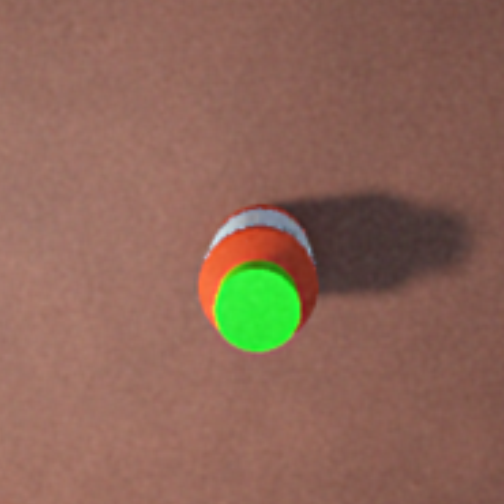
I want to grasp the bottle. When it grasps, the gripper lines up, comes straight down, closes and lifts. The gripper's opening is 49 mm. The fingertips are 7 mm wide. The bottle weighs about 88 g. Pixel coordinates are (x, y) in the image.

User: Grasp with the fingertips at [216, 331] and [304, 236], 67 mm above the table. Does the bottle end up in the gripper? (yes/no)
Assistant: yes
